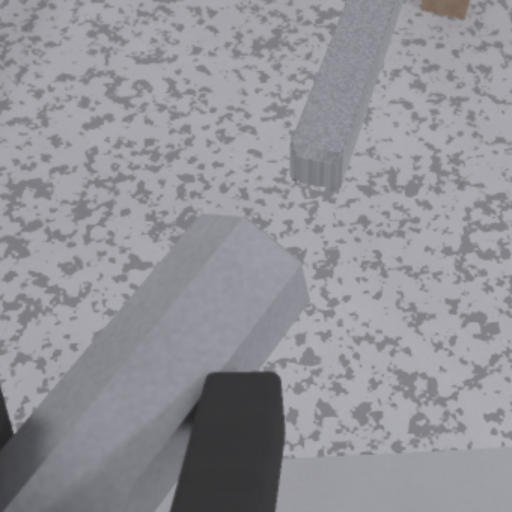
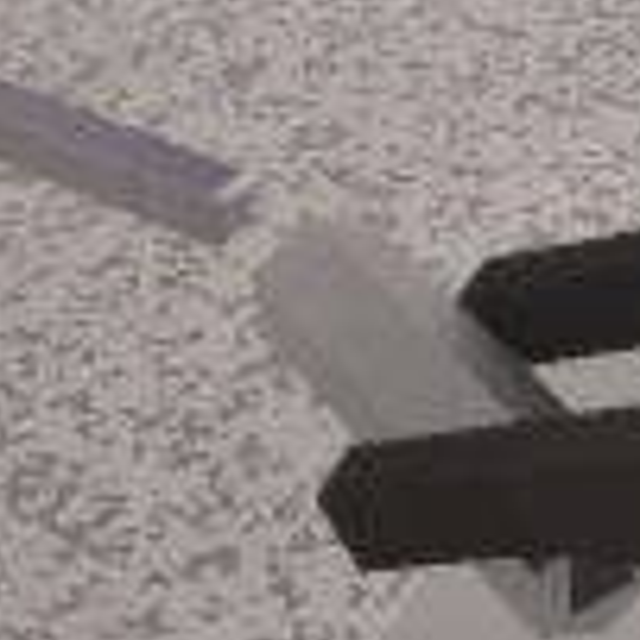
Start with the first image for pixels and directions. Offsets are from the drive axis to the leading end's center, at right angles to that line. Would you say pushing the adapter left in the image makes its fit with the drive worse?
Yes
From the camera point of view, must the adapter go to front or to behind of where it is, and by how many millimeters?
To front, 2 mm
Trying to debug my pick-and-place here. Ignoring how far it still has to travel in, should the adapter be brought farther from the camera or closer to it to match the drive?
Closer
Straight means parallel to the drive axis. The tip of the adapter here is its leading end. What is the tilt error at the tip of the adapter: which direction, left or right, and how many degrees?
Right, 16°
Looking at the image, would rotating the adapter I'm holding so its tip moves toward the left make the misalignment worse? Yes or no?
No
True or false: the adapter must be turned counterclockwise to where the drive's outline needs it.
False
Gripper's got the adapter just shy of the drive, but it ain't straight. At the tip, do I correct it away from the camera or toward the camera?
Away
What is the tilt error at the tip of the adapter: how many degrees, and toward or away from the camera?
11° toward the camera
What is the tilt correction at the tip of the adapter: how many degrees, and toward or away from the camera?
11° away from the camera
